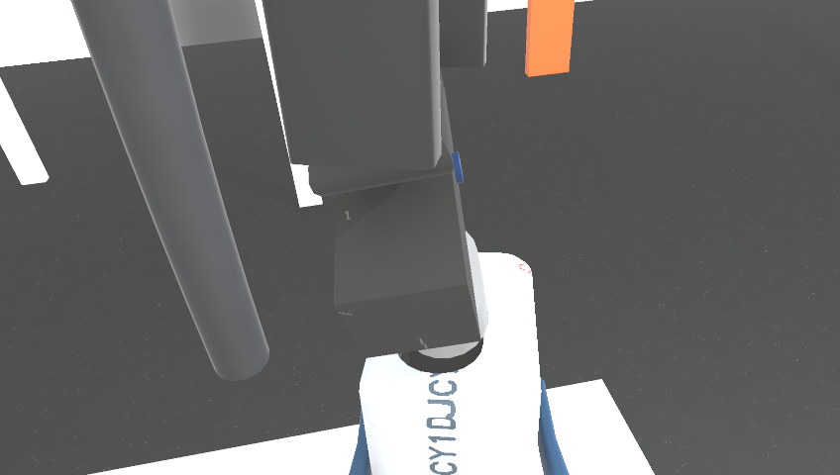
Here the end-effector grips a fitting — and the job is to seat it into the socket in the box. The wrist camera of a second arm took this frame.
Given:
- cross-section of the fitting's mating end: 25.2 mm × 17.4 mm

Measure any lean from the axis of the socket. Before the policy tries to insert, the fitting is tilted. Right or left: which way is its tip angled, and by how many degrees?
Right, 7.8 degrees

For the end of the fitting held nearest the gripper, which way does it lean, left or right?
left

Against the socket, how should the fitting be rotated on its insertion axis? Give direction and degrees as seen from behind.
Clockwise 7.8°

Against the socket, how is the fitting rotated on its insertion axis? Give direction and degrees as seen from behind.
Anticlockwise 7.8°

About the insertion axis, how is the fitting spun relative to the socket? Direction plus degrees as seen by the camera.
CCW 7.8°

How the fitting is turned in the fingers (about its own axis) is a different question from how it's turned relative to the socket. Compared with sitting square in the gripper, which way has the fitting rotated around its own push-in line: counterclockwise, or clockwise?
It has rotated counterclockwise, by 11.3 degrees.

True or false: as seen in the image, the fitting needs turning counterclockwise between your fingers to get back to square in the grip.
False

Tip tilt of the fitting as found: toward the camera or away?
As found, the tip is tilted 21.6° away from the camera.

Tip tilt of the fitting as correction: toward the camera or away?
As correction, the tip should be tilted 21.6° toward the camera.

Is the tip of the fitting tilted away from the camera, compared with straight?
Yes

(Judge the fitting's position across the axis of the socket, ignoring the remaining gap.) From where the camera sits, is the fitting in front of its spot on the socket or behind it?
behind

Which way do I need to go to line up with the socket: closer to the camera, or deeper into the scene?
Closer to the camera.

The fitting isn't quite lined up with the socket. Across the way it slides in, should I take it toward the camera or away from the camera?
toward

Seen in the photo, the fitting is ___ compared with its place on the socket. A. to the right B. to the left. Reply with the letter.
A
